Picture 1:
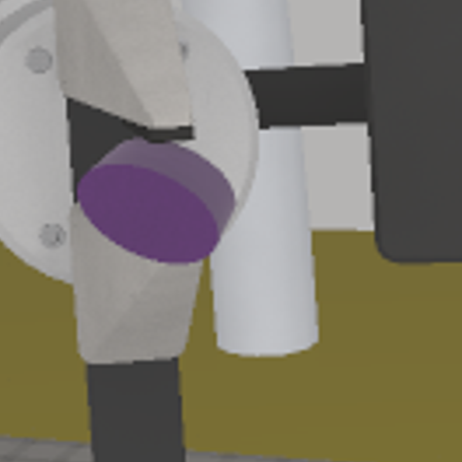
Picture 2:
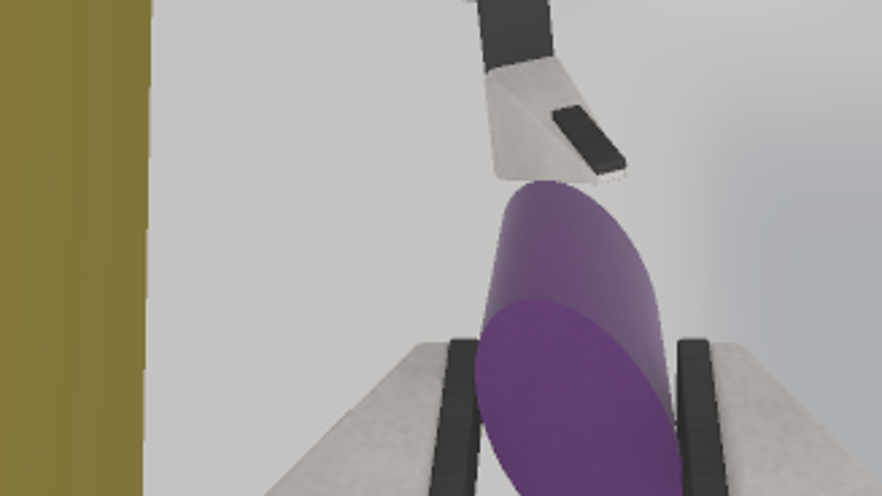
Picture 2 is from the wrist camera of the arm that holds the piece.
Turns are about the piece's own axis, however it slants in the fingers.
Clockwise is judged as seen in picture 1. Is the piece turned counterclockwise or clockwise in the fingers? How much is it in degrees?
28.2° clockwise
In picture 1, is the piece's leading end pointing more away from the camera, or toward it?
toward
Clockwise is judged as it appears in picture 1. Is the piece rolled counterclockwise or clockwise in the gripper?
clockwise
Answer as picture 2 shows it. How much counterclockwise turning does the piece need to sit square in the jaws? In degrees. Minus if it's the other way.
-28.2
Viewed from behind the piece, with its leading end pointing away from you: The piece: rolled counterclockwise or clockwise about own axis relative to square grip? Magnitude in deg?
28.2° counterclockwise
